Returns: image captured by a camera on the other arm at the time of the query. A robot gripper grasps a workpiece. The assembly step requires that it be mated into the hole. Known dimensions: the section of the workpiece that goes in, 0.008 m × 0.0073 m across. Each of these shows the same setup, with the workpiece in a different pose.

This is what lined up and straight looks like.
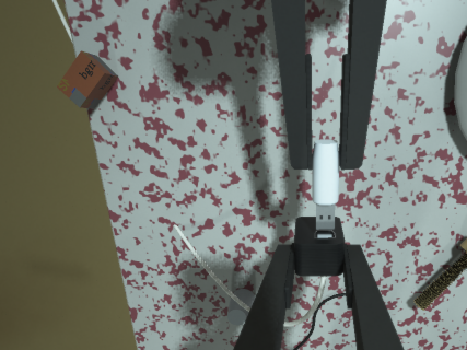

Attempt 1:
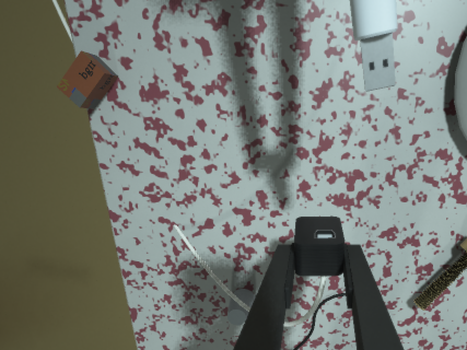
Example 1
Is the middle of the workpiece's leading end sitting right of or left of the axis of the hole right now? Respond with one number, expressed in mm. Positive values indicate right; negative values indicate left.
16.6
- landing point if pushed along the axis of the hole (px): (363, 269)

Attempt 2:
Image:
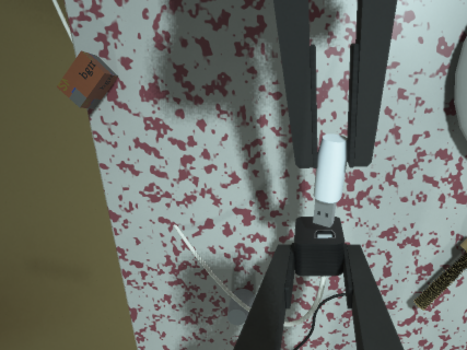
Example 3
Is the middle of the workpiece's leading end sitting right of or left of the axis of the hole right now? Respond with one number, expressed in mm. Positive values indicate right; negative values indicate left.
-0.3
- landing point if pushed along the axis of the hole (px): (324, 235)

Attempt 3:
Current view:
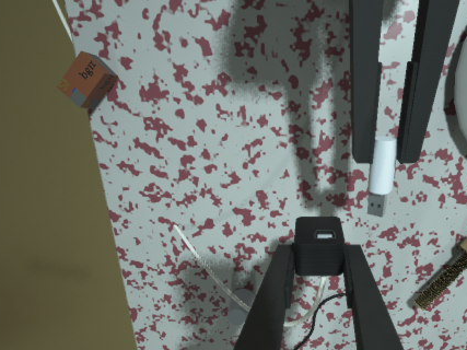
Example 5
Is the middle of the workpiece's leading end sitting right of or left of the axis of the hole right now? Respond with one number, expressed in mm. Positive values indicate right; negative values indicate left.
24.3
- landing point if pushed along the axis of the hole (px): (376, 216)

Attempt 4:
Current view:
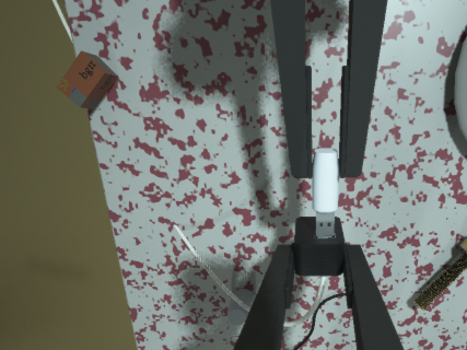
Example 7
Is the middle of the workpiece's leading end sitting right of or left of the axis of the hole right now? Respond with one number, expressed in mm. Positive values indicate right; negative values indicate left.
0.0
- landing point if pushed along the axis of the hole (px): (324, 233)

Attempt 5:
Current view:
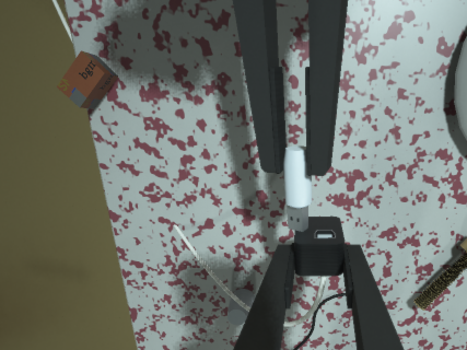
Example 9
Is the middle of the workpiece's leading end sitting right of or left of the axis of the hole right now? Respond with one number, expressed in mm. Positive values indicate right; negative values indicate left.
-11.6
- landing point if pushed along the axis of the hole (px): (299, 228)

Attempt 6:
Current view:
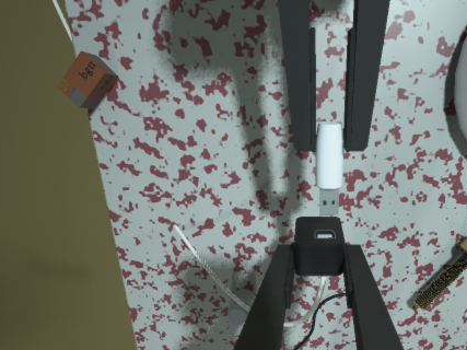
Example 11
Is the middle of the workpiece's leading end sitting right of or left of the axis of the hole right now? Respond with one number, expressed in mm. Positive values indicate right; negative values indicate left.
1.5
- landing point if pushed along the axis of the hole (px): (328, 234)

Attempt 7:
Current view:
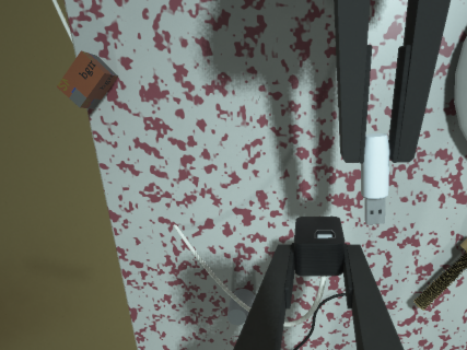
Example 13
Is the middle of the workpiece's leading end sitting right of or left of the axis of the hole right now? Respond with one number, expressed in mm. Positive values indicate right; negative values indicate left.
21.8
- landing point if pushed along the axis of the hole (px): (372, 234)
